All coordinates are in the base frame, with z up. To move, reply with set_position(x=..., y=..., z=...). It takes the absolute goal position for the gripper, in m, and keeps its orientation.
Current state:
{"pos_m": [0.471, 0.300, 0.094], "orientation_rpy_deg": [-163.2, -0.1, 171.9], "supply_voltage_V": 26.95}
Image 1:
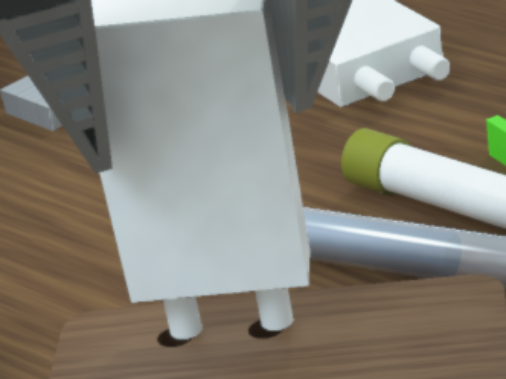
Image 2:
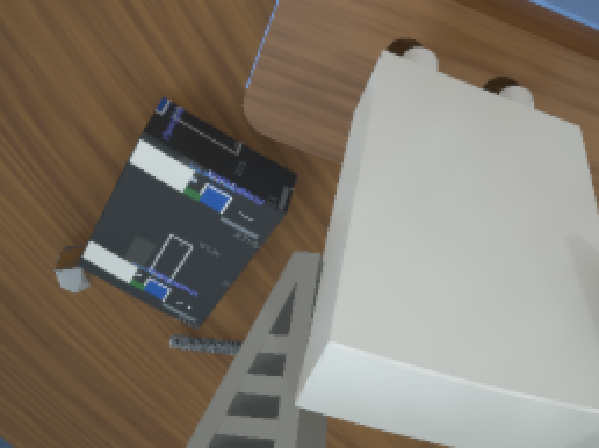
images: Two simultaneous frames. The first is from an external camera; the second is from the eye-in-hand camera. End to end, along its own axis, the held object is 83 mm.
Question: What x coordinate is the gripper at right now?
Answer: 0.471
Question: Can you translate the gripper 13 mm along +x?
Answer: set_position(x=0.484, y=0.300, z=0.094)
